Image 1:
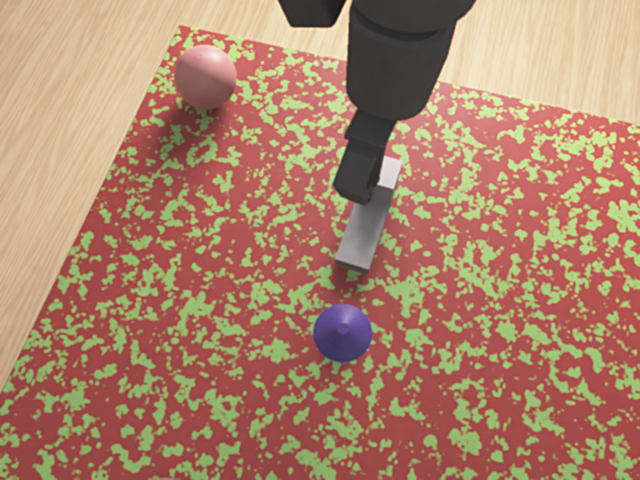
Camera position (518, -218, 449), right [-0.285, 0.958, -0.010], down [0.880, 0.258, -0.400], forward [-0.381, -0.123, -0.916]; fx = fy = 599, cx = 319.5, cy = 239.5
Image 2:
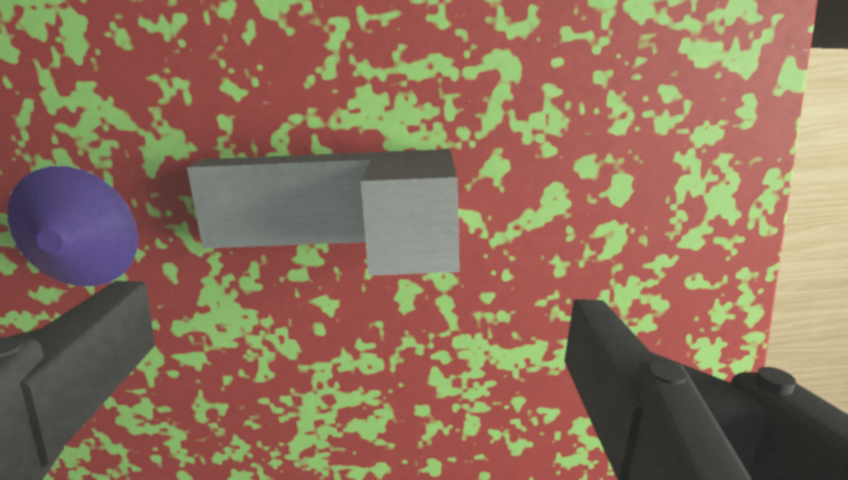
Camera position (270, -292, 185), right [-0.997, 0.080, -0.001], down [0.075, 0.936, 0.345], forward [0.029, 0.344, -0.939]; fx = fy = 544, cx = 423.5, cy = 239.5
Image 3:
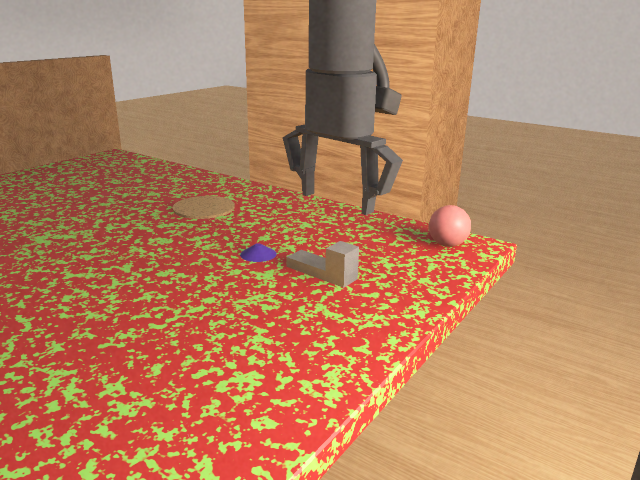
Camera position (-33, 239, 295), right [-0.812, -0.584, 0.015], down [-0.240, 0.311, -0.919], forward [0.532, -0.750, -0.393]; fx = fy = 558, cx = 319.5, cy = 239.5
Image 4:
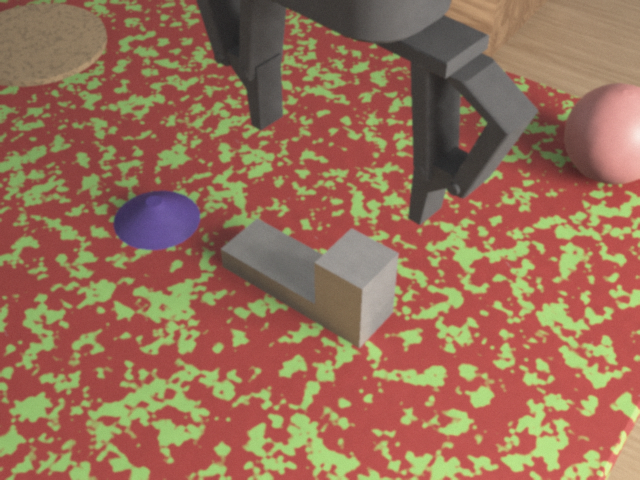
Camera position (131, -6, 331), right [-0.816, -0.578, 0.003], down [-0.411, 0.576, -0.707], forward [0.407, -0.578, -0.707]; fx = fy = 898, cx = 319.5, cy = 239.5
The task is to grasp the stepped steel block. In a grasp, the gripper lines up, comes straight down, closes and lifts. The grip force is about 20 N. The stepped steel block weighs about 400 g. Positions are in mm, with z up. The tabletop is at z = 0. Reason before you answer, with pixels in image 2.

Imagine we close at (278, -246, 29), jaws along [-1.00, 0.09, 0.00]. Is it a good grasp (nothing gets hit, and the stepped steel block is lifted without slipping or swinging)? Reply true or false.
Open fingertips: (276, 208) and (544, 209)
Their height above the table: 29 mm
Way in: clear.
The fingers overlap it by 12 mm from their tips.
Width at the pads: 26 mm
Once gripped, the pads press on it head-on.
Weight: about 400 g
Center of mass: (358, 203), 18 mm horizontally from the middle of where it's gripped
The pads can hold that.
Answer: true
